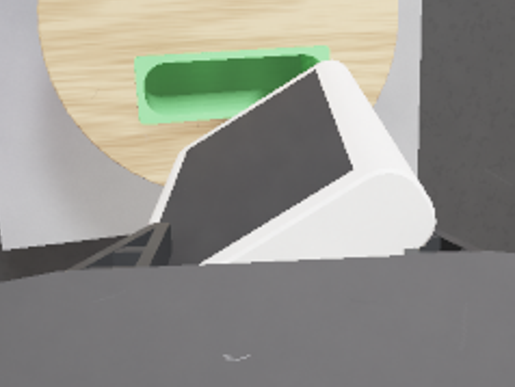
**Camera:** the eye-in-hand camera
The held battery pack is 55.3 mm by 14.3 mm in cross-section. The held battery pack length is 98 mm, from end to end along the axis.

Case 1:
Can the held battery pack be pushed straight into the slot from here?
Not yet. Tilt the held battery pack's back end 12.2° right, pivoting on its tip. Twist it 30.9° clockwise, as seen from its back end. Move the held battery pack 1.8 mm left and 5.3 mm up in the image. Then slide it straight in.
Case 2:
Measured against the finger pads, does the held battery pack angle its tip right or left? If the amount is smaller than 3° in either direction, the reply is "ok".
ok
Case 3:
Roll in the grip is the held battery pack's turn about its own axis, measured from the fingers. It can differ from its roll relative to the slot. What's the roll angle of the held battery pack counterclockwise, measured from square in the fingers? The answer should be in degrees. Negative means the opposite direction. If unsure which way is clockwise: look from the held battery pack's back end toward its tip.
+30.9
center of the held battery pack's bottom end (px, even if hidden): (265, 126)
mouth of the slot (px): (237, 84)
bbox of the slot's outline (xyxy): [143, 54, 323, 115]
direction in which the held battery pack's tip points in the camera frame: [-0.08, -0.27, 0.96]
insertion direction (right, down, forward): [-0.28, -0.26, 0.92]
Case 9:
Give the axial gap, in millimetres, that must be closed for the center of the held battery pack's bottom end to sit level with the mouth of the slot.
Can't tell exactly when looking along the axis: probably 18 to 42 mm. A look from the side would settle it.
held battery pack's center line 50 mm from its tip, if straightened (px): (314, 183)
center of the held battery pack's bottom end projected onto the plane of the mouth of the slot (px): (243, 100)
